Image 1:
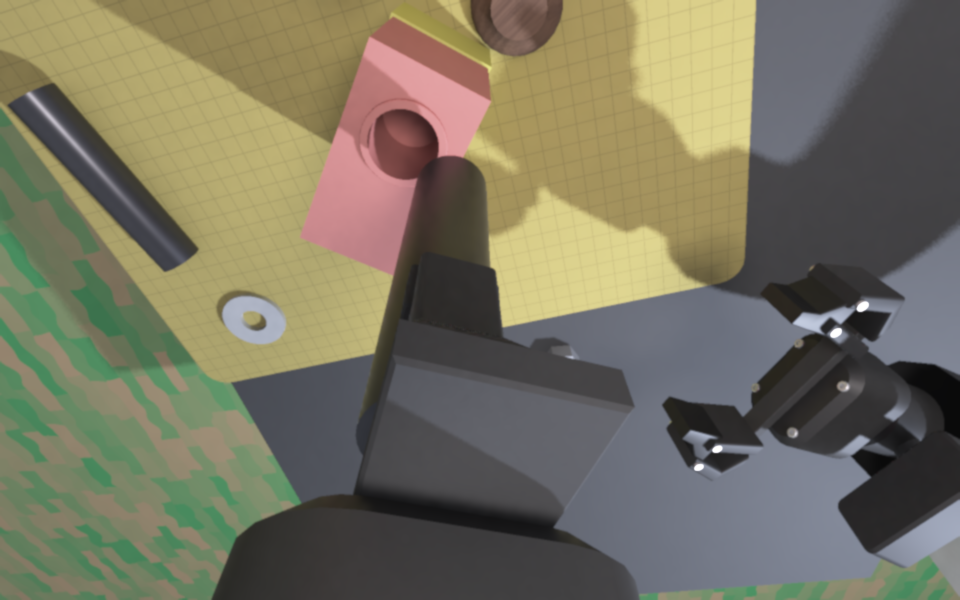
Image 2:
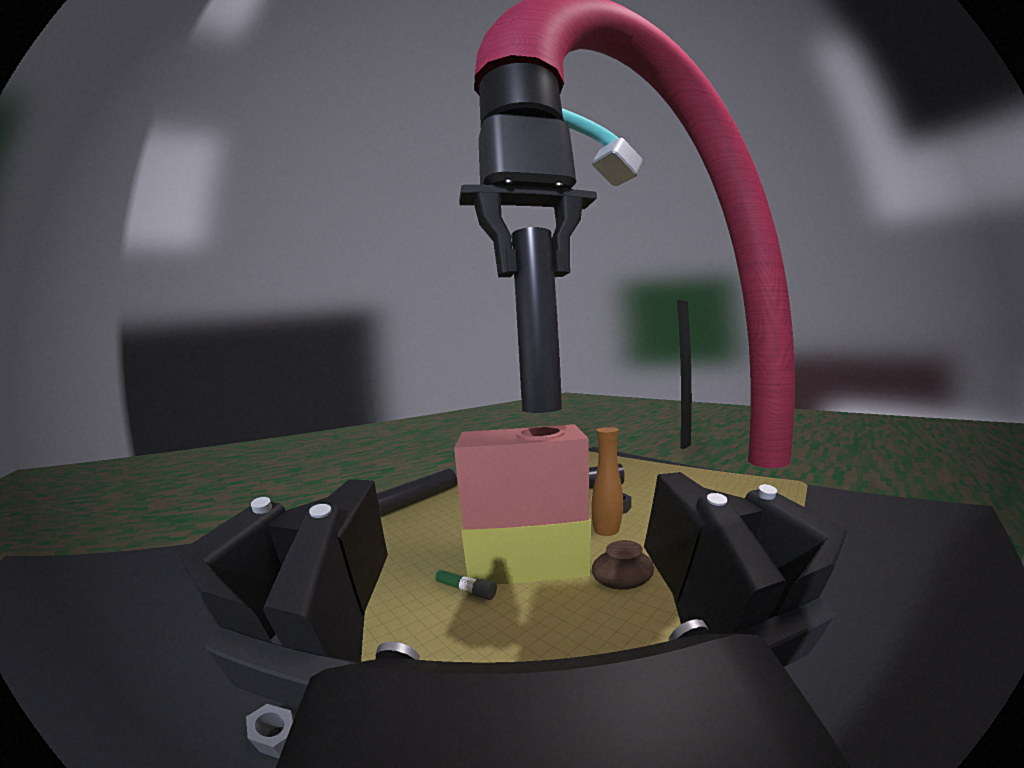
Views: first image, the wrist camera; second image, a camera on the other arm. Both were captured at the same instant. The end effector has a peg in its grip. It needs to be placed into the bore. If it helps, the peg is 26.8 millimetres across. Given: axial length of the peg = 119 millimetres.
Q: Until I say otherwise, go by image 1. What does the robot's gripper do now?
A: Move the peg 22 mm left and 5 mm towards the camera. Then push it straight in.
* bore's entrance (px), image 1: (403, 145)
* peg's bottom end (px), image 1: (451, 189)
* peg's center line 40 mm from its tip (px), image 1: (446, 240)
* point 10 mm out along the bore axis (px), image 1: (400, 154)
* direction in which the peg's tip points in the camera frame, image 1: [-0.01, -0.57, 0.82]
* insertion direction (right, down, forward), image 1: [0.00, -0.57, 0.82]
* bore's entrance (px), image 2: (540, 431)
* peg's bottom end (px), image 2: (542, 409)
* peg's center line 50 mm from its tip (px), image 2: (538, 333)
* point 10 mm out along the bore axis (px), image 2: (539, 418)
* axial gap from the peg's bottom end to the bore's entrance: 20 mm
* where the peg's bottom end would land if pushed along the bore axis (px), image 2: (543, 438)
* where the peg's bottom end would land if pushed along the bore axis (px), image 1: (453, 170)
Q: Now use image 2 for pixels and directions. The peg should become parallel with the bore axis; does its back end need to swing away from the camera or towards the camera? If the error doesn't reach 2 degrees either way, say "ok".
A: ok
